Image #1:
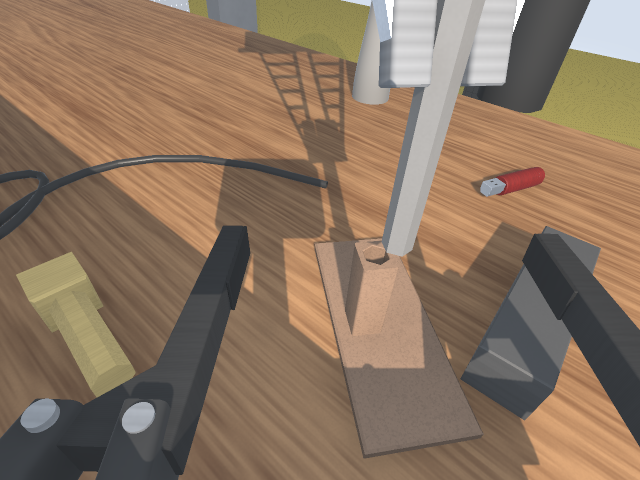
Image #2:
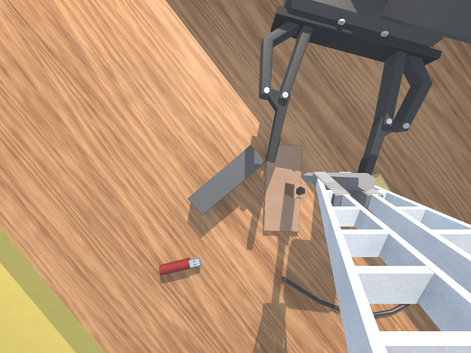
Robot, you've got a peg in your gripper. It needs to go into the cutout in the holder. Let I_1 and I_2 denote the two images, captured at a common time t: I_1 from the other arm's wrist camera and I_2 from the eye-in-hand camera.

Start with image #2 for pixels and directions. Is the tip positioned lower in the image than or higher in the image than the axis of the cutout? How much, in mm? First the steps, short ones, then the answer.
Tip at [307, 177], cutout at [300, 191]
Gap along the axis ≈ 16.6 mm
Pushed straight in, it lands at [301, 177]
Its miss has a component of 14.0 px toward the top of the picture
Scale that way ≈ 1.04 px/mm
Offset = 14.0 / 1.04 = 13.5 mm
Final answer: Higher, 13.5 mm
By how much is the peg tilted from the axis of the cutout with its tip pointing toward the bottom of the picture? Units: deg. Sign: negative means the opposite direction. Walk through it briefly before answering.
Tip at [307, 177]
50 mm back along its center line: [333, 179]
If it were straight, that would be at [333, 179]
The difference has a component of 0.0 px toward the top of the picture
At about 1.54 px/mm, that's 0.0 / 1.54 = 0.0 mm
Its rear end leans asin(0.0 / 50) = 0° that way
Final answer: 0
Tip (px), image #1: [396, 245]
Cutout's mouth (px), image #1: [376, 254]
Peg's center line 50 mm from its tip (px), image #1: [442, 65]
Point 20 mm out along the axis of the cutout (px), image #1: [386, 208]
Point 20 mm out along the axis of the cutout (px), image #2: [307, 193]
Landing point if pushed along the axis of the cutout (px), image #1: [387, 283]
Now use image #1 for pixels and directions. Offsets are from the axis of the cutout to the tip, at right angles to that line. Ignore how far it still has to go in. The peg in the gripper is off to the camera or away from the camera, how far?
To the camera, 12.4 mm.
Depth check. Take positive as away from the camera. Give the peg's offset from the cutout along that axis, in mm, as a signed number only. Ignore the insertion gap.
-12.4
